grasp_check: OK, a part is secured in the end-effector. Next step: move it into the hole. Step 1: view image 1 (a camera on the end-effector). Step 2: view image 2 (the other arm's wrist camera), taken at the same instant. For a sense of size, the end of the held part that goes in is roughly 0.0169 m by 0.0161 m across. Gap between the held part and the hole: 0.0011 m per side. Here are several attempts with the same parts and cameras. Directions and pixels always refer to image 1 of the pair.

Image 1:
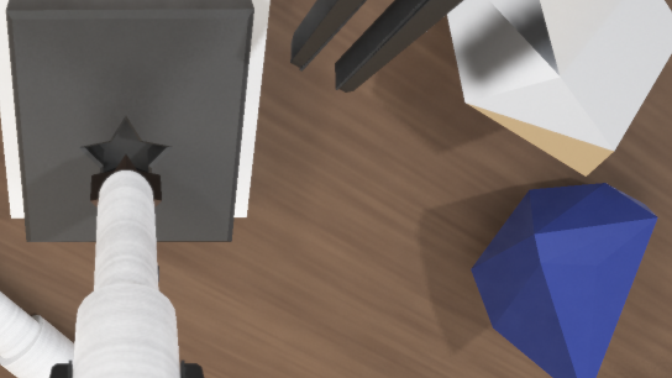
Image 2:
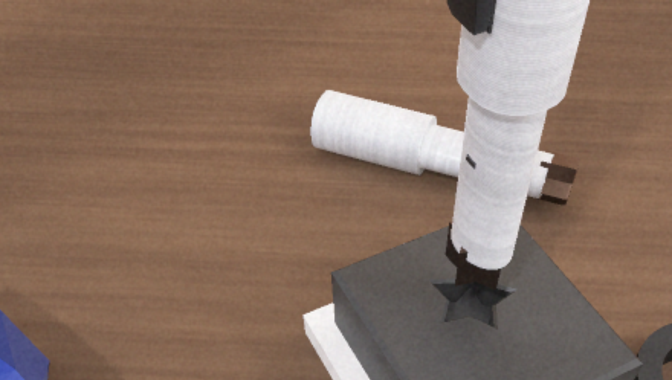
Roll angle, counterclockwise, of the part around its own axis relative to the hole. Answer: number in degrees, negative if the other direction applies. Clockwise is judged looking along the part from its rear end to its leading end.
0
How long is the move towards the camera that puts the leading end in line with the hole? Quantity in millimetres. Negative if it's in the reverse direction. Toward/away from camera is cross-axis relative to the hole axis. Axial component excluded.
0.0
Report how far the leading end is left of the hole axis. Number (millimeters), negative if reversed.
0.0
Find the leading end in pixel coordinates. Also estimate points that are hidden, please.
[125, 183]
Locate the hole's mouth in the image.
[125, 160]
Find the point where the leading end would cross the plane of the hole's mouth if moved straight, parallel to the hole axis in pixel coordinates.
[125, 160]

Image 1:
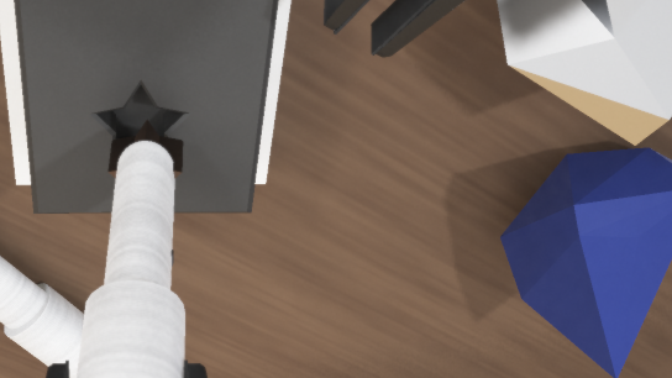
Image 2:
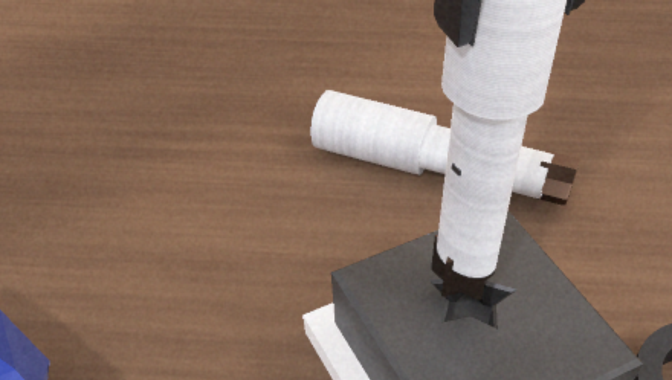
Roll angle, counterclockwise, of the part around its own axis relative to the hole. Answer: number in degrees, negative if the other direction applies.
2
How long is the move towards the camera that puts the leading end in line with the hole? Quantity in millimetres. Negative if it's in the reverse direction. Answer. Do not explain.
3.1
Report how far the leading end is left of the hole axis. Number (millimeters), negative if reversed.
-1.6
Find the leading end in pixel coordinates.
[147, 148]
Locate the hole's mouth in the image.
[140, 128]
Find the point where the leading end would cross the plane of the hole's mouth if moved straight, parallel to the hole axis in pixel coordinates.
[147, 139]

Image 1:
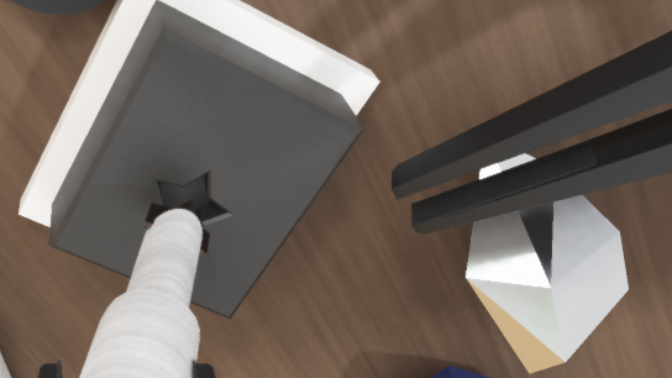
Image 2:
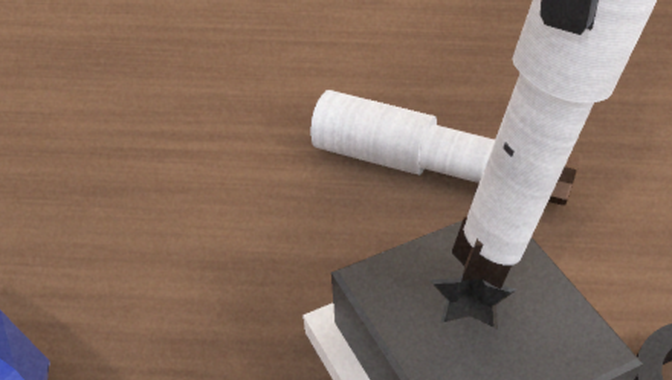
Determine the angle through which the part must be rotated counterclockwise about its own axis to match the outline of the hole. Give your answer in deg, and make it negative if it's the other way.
-1
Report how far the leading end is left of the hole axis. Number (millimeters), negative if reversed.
3.5
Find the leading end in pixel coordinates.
[176, 226]
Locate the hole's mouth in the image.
[186, 209]
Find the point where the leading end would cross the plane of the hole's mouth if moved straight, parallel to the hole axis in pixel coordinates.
[173, 210]

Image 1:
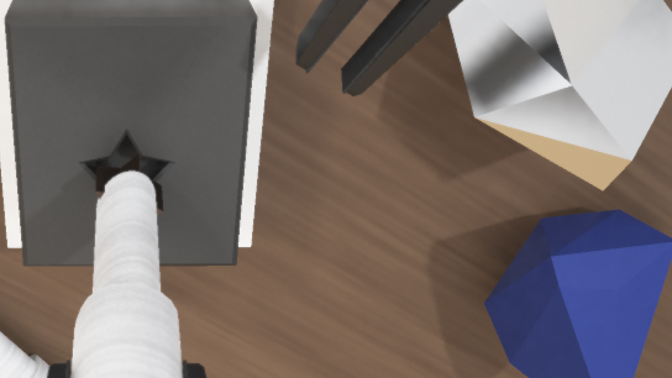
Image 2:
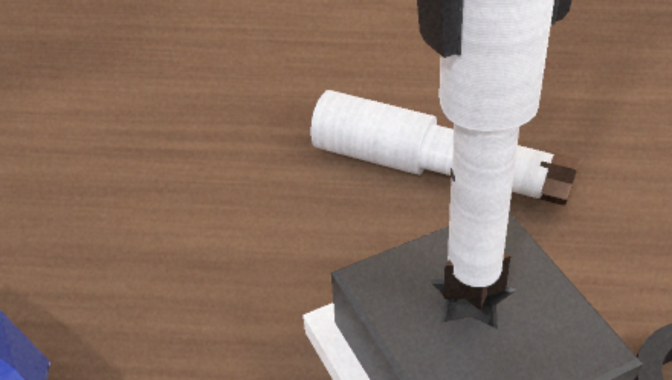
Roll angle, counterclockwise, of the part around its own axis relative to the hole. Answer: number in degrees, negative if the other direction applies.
-19
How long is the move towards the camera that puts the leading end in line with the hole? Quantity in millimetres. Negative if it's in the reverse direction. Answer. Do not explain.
0.6
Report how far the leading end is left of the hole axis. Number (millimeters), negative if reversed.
0.2
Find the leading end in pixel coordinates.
[125, 183]
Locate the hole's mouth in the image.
[126, 177]
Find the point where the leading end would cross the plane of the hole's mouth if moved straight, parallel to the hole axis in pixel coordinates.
[125, 179]
